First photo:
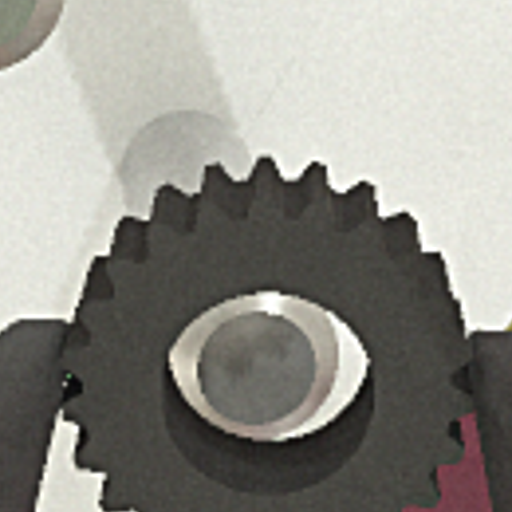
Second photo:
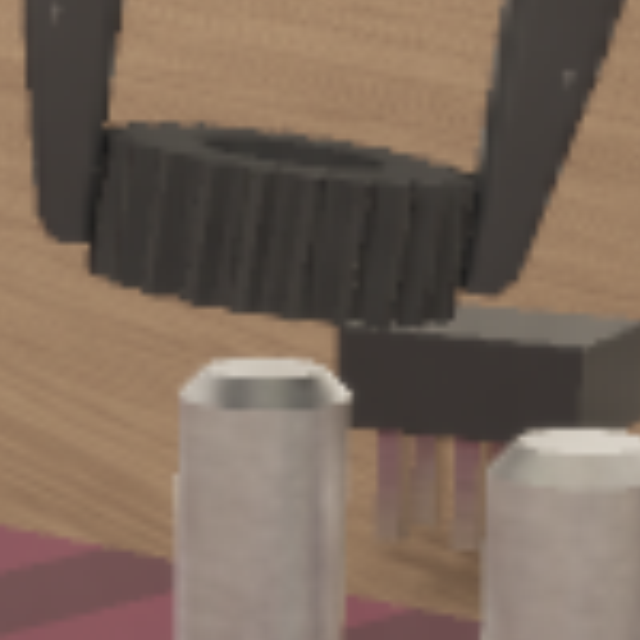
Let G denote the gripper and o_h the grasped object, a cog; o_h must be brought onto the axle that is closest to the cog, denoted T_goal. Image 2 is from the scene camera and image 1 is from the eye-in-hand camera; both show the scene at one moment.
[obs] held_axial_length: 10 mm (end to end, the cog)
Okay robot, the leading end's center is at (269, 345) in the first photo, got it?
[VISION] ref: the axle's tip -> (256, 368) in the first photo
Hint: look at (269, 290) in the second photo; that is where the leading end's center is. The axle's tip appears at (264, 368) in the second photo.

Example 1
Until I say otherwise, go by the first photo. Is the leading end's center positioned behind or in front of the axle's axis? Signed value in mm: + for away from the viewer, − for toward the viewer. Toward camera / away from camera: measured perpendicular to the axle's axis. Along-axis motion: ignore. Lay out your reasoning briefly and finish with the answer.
The first photo: leading end at (269, 345), axle at (256, 368)
The second photo: leading end at (269, 290), axle at (264, 368)
Let g be the gap along the axis, d the offset away from the first photo's camera, and s the offset to the right in the first photo
s ≈ 1.4 mm
In the first photo it looks -1.2 mm out along the axis: 0.34 g + 0.94 d - 0.01 s = -1.2
In the second photo it looks 5.7 mm out along the axis: 0.98 g + 0.16 d - 0.07 s = 5.7
Solving: g = 6.5 mm, d = -3.6 mm
=> -3.6

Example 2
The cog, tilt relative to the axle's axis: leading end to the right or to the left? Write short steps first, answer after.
Leading end at (269, 345)
10 mm back along its center line: (267, 394)
If it were straight, that would be at (287, 393)
The difference has a component of 19.1 px to the left
At about 15.18 px/mm, that's 19.1 / 15.18 = 1.3 mm
Its tail end leans asin(1.3 / 10) = 7° that way, so its leading end points to the right
=> Right

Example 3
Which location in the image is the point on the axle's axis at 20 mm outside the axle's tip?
(292, 468)

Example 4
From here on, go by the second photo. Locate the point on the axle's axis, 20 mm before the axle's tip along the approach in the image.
(270, 99)

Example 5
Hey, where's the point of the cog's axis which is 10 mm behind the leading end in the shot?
(290, 155)

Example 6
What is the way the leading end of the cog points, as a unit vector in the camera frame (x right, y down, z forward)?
[-0.12, 0.95, 0.28]

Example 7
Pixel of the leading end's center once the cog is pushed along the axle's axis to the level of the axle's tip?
(267, 377)

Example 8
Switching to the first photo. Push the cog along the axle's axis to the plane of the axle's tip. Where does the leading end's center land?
(258, 317)
